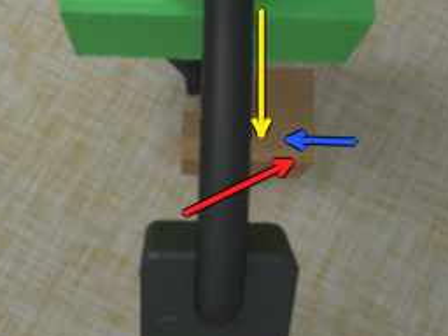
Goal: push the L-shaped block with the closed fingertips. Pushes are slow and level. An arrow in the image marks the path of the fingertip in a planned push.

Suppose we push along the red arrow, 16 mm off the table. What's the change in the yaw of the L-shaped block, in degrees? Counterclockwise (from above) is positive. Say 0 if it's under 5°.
9
